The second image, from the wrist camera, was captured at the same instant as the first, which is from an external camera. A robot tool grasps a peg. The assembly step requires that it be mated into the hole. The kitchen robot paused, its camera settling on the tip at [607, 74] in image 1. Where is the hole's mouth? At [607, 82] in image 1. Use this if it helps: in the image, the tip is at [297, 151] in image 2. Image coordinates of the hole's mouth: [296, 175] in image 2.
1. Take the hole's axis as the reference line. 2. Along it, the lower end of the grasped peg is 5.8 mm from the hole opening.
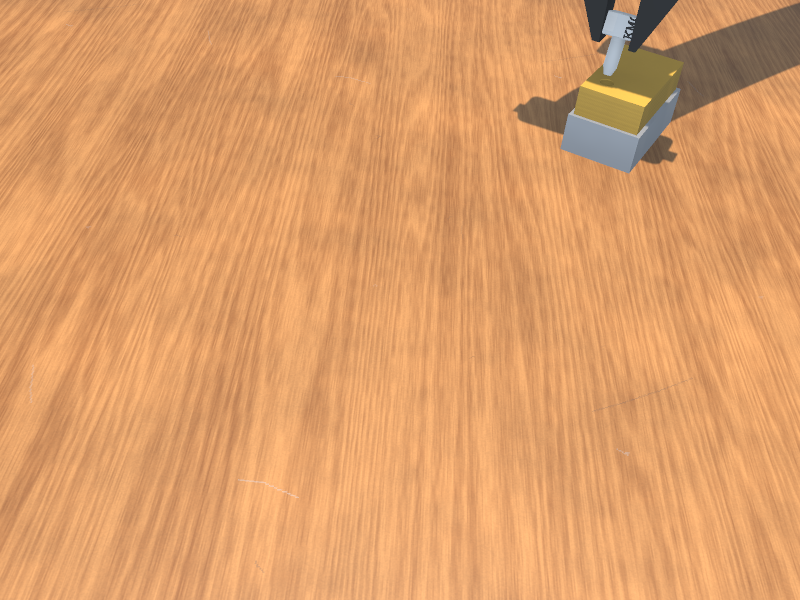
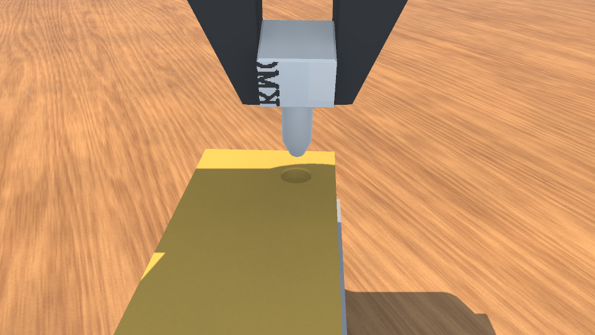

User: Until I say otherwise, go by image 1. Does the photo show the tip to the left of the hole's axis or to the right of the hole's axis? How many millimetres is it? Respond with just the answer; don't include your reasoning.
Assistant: 0.9 mm left

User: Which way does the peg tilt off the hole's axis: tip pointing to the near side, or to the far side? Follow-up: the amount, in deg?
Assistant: 18 deg to the near side

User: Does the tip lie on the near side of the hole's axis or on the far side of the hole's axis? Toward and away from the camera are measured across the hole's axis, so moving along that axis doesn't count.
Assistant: near side

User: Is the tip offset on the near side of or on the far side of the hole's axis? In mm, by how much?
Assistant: 2.8 mm to the near side

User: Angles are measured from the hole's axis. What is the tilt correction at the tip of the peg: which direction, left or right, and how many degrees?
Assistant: Right, 4°

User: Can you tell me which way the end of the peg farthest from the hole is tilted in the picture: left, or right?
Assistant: Right
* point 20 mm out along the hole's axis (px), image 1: [615, 49]
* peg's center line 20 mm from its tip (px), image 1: [618, 39]
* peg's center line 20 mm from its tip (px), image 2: [297, 91]
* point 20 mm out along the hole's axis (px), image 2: [296, 105]
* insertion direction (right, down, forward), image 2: [0.00, 0.88, 0.47]
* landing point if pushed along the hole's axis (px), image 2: [297, 169]
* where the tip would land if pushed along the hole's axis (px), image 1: [605, 84]
